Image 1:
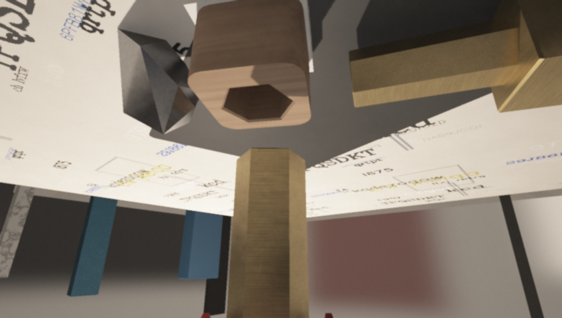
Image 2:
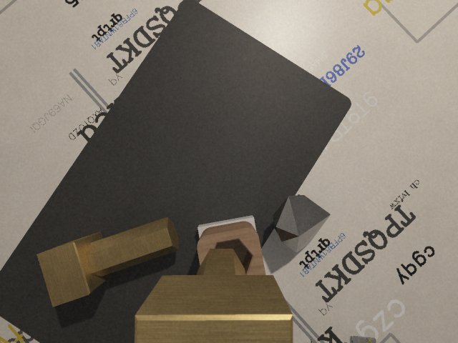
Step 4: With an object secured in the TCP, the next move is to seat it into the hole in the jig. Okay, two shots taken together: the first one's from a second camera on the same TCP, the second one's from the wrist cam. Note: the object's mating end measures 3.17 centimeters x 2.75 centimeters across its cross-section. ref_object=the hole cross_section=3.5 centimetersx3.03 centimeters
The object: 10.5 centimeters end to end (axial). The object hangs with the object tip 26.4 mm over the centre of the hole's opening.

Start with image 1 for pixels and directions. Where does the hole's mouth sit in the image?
(257, 105)

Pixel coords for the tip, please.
(270, 158)

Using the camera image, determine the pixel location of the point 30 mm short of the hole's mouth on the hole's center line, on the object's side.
(254, 164)

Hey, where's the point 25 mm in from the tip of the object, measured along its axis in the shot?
(269, 212)

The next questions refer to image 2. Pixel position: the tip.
(221, 268)

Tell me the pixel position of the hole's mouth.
(231, 260)

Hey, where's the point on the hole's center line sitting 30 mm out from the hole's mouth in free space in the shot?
(231, 274)

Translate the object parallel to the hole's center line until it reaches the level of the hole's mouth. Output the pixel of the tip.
(222, 257)

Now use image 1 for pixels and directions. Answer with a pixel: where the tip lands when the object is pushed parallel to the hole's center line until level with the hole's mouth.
(271, 108)

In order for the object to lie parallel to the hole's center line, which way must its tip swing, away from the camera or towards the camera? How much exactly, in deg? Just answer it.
0 degrees

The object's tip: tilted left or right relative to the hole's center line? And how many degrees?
0 degrees

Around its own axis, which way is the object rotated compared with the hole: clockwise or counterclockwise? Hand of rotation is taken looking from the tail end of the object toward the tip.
clockwise

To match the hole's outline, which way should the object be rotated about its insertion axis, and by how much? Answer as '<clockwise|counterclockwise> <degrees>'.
counterclockwise 10

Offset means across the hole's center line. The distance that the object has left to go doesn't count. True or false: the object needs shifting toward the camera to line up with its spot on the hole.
True

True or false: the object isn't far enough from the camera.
False

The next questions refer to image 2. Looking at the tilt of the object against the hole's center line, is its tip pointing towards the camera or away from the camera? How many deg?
0 degrees
